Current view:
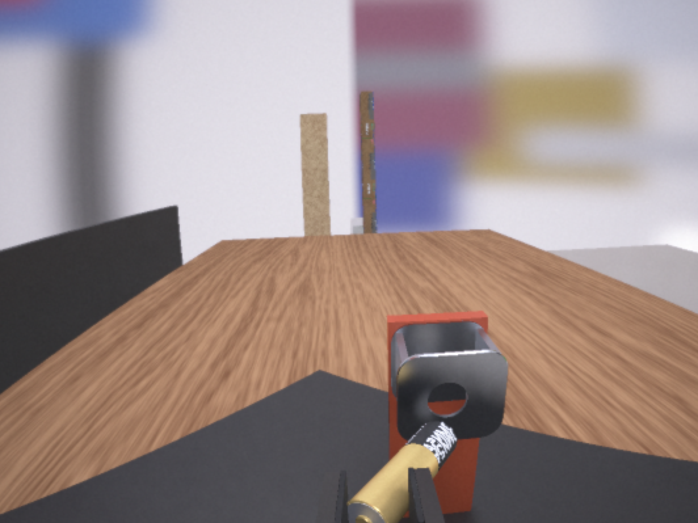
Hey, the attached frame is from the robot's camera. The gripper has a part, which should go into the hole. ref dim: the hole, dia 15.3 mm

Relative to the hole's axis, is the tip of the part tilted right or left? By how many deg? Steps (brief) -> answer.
Tip at (438, 437)
30 mm back along its center line: (399, 483)
If it were straight, that would be at (454, 492)
The difference has a component of 49.2 px left
At about 3.34 px/mm, that's 49.2 / 3.34 = 14.7 mm
Its tail end leans asin(14.7 / 30) = 29° that way, so its tip points right
So: right, 29°
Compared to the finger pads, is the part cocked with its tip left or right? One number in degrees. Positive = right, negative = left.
31
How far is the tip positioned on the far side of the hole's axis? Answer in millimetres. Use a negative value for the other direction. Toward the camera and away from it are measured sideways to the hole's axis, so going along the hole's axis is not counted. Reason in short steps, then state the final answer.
Tip at (438, 437), hole at (447, 400)
Gap along the axis ≈ 12.0 mm
Pushed straight in, it lands at (433, 420)
Its miss has a component of 14.6 px away from the camera
Scale that way ≈ 2.17 px/mm
Offset = 14.6 / 2.17 = 6.7 mm
So: 6.7
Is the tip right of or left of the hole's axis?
left
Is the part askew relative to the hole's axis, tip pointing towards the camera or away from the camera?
away
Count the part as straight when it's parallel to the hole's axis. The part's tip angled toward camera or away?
away
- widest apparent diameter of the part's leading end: 39 px
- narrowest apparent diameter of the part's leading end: 31 px
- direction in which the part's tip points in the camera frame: [0.50, -0.11, 0.86]
